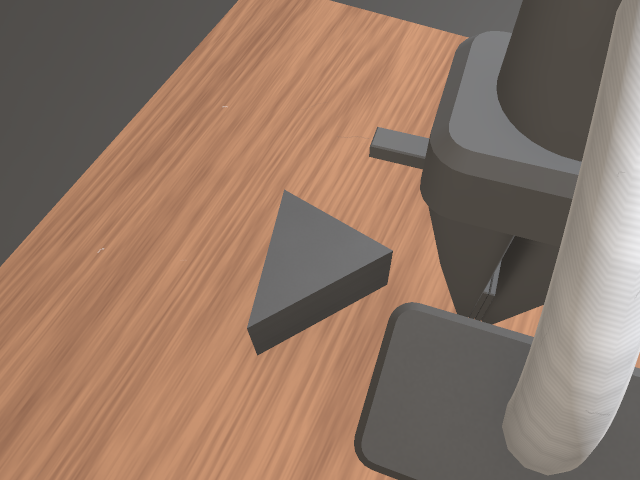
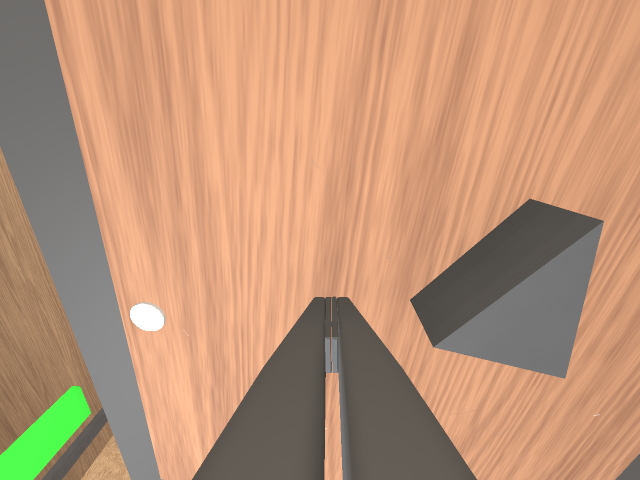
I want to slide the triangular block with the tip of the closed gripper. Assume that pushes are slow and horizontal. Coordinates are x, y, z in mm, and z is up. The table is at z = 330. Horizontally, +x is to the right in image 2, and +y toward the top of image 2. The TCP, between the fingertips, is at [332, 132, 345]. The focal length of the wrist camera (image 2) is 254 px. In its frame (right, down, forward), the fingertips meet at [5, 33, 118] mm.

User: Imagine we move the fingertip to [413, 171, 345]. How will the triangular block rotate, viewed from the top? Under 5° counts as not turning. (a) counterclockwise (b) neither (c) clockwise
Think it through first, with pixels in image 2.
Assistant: The push goes from [331, 311] to [535, 235].
In image 2, it goes mostly right.
The center of mass is at [502, 298].
The push's line passes above the center of mass.
Pushing right, above the center of mass, turns it clockwise.
Answer: c
